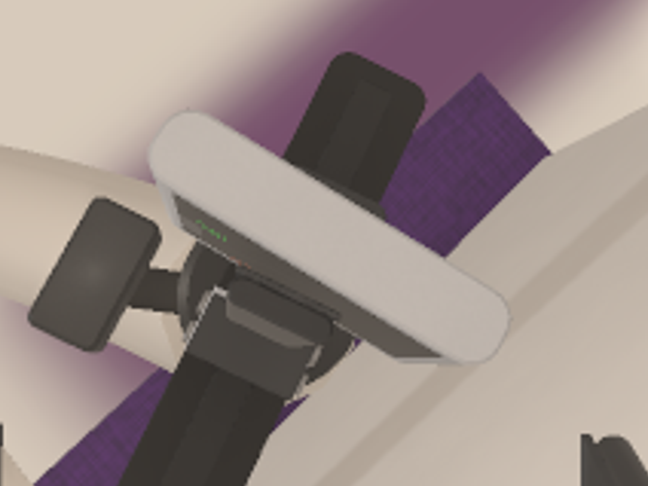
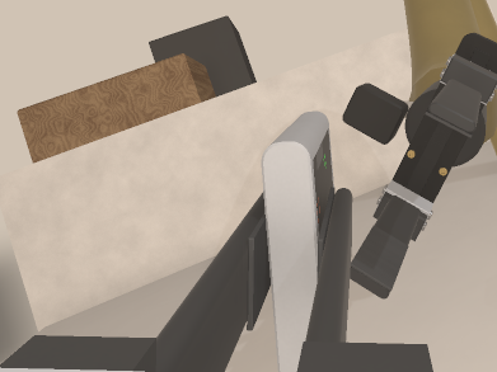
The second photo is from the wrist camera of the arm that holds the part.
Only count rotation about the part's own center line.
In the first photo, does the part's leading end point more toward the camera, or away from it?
Toward
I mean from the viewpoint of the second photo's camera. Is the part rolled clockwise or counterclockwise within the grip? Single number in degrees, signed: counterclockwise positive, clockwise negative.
5
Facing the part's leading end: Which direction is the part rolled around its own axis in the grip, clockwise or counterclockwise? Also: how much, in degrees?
Clockwise, 5 degrees
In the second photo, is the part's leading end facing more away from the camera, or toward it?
Away
